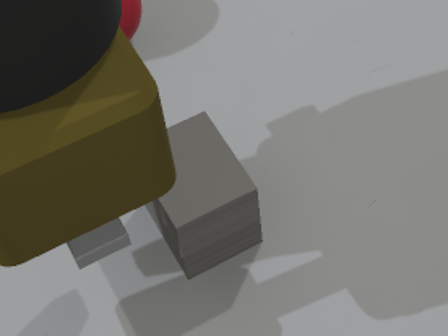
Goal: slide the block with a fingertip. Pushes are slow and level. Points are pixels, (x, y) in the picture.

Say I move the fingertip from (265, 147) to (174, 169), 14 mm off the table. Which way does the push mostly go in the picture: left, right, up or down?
left

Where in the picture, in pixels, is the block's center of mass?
(196, 195)

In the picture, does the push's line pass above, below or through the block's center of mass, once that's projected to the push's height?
Above it

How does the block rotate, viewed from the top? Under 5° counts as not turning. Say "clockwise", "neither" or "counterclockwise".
counterclockwise
